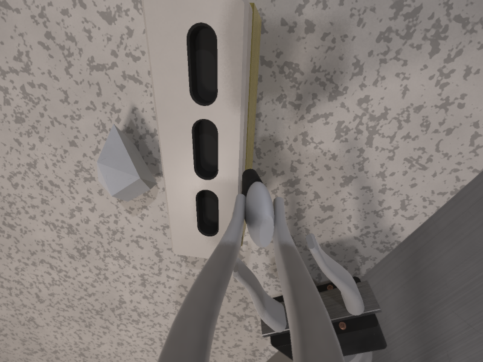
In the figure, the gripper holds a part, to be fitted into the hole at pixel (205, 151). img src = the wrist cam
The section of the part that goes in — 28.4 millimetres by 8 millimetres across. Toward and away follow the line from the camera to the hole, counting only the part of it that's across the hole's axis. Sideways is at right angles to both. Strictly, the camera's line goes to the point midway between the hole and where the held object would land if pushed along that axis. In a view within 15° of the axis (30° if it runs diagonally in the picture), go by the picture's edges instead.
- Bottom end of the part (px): (248, 191)
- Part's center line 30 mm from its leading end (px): (263, 224)
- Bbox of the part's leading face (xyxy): [241, 169, 256, 211]
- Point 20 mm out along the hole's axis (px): (193, 166)
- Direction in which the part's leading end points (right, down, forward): [-0.20, -0.45, 0.87]
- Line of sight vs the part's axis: 32 deg
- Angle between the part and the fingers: 17 deg
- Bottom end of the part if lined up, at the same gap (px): (203, 153)
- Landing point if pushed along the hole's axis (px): (249, 188)
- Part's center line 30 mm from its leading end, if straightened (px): (240, 224)

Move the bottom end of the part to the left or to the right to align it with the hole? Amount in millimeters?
Left, 30 mm

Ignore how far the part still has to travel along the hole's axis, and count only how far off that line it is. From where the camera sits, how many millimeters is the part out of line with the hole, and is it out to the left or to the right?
30 mm, to the right

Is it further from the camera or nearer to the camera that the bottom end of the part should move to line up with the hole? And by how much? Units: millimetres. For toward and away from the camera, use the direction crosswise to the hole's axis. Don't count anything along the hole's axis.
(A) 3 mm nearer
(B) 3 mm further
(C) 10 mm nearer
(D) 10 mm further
C

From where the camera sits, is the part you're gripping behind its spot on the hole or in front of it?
Behind

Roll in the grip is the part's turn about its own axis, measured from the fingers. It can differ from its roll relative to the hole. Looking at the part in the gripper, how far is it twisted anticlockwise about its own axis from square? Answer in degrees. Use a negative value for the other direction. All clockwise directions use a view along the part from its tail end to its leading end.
+1
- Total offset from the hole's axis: 31 mm
